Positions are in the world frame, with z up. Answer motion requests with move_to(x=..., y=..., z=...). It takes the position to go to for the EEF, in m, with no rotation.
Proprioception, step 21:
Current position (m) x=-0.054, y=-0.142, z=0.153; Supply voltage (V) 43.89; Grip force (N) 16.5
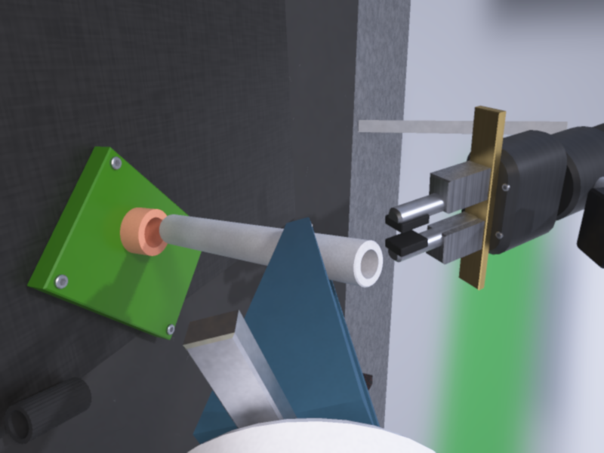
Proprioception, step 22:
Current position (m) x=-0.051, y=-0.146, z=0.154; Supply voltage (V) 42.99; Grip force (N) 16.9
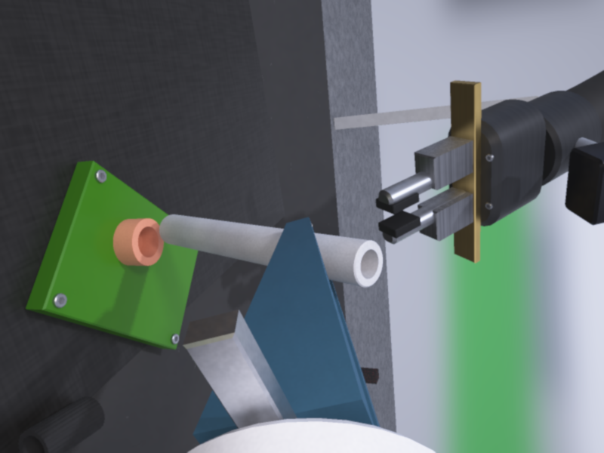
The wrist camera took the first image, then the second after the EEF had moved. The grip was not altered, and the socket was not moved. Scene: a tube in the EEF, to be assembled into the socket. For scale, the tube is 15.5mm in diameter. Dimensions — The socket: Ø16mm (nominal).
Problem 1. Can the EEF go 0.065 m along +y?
move_to(x=-0.051, y=-0.081, z=0.154)

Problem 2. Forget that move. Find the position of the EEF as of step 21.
x=-0.054, y=-0.142, z=0.153

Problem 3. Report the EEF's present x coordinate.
-0.051 m
